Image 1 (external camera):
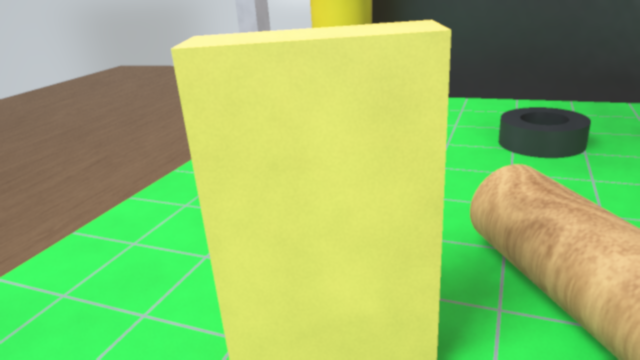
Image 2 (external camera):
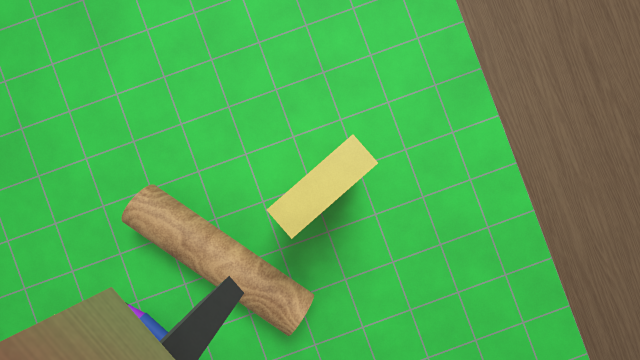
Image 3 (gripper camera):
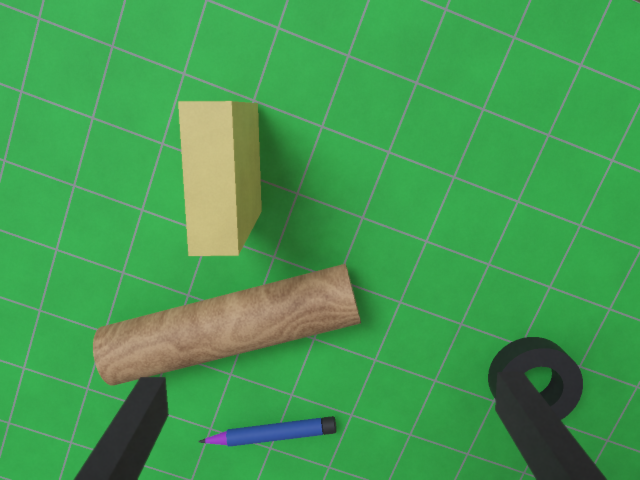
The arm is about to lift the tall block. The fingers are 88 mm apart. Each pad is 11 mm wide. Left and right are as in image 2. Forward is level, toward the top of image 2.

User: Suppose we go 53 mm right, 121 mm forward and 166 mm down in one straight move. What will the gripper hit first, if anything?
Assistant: Nothing
